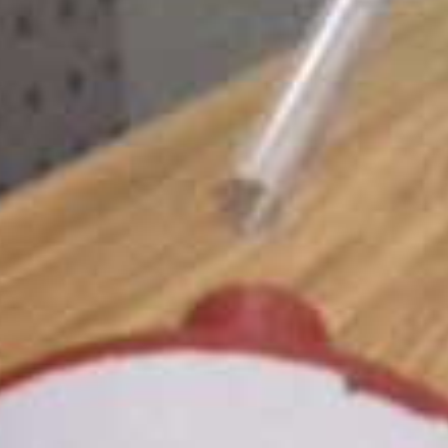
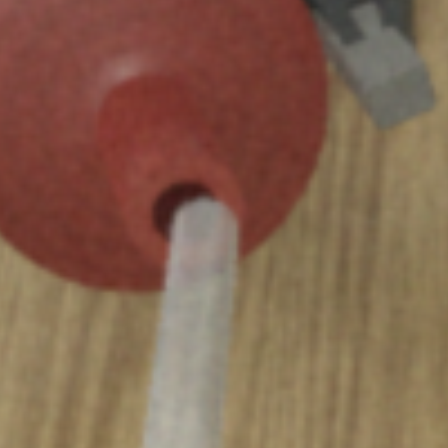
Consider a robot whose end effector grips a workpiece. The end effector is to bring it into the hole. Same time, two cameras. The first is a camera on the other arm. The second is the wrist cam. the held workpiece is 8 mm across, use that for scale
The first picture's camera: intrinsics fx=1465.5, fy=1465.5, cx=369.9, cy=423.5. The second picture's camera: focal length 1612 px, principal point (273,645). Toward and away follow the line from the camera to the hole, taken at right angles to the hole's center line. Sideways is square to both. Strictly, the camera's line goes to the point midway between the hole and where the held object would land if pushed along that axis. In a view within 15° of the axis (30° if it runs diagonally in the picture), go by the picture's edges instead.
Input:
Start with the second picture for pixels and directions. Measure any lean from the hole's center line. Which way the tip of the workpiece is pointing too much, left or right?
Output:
It points too much to the right.
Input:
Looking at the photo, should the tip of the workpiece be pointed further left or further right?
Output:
It should be pointed further left.
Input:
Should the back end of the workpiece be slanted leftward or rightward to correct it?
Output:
It should be slanted rightward.
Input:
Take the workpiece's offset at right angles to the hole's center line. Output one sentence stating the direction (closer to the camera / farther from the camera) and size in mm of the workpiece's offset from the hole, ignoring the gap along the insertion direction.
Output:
The workpiece is 5.5 mm closer to the camera.
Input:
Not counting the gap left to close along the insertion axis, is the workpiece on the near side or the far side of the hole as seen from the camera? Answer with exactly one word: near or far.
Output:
near
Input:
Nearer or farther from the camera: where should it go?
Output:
farther
